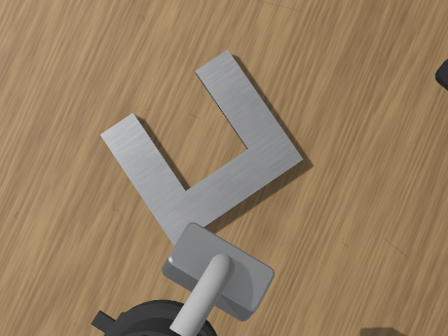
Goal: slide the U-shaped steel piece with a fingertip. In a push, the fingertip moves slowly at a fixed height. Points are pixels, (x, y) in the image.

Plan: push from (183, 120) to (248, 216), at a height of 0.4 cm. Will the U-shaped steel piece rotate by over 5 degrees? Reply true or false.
false
